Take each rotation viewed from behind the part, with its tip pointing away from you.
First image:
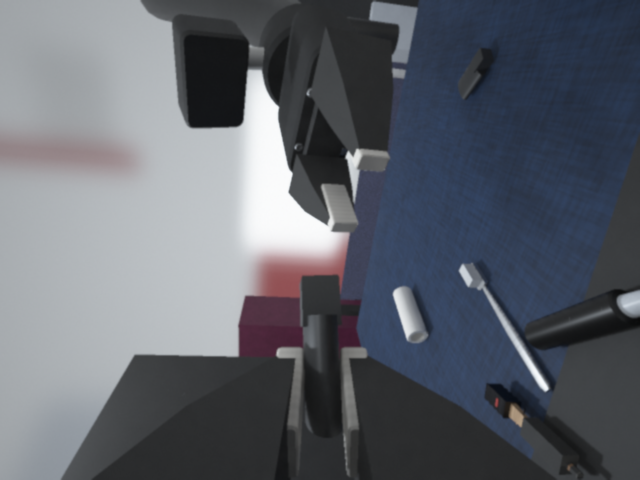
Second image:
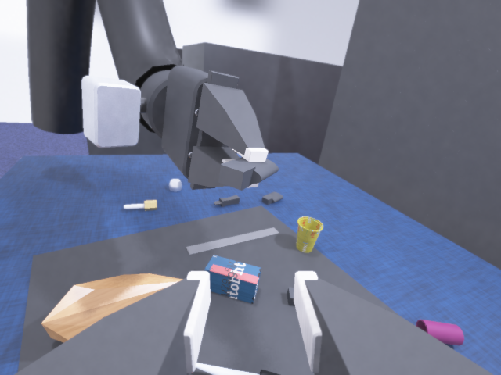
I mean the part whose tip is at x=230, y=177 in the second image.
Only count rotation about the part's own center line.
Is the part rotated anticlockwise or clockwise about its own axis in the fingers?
clockwise
